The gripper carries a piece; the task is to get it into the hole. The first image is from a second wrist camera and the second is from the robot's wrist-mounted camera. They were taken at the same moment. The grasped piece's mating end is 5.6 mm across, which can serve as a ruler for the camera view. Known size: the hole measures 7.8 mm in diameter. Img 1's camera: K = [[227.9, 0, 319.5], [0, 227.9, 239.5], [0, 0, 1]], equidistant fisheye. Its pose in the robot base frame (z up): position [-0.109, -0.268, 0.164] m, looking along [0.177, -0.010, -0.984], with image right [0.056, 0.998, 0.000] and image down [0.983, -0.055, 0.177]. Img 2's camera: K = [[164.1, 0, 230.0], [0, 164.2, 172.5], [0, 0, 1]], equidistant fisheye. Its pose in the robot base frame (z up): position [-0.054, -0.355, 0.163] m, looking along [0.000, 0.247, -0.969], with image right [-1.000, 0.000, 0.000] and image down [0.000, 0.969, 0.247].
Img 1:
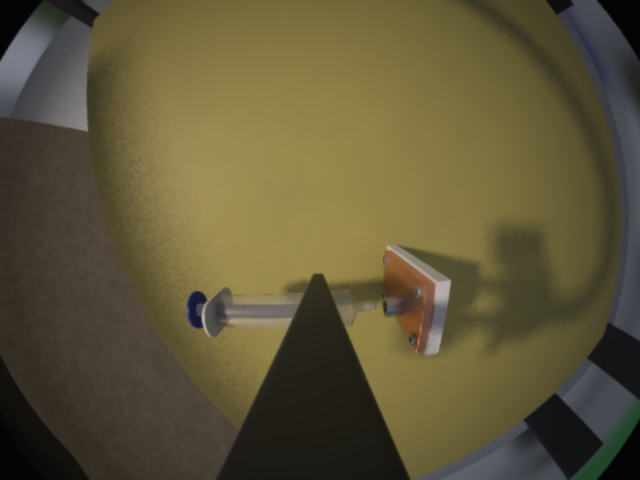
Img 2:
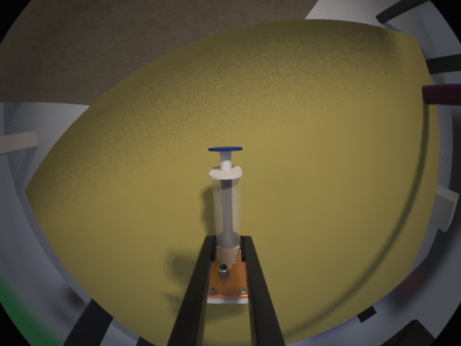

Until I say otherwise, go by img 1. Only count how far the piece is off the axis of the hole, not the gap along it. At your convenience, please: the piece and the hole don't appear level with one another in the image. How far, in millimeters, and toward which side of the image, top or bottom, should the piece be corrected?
Toward the bottom, 2 mm

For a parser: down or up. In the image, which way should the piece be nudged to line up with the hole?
down

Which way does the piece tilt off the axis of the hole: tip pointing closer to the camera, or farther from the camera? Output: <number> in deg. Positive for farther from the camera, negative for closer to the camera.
-2

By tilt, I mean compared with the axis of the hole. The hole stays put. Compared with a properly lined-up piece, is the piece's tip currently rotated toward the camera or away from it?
The tip is rotated 2° toward the camera.

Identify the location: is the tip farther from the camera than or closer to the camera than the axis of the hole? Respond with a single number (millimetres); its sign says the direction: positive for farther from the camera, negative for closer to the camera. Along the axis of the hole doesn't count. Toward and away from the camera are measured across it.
-9
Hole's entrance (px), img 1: x=384, y=307
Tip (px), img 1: x=374, y=305
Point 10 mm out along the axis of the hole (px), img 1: x=367, y=309
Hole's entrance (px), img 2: x=223, y=267
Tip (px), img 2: x=229, y=266
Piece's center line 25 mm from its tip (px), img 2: x=228, y=245
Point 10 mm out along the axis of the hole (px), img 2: x=223, y=259
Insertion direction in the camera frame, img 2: [0.00, 0.97, 0.25]
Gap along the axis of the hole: 8 mm
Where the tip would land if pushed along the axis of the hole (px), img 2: x=229, y=272
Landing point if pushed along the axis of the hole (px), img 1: x=388, y=304
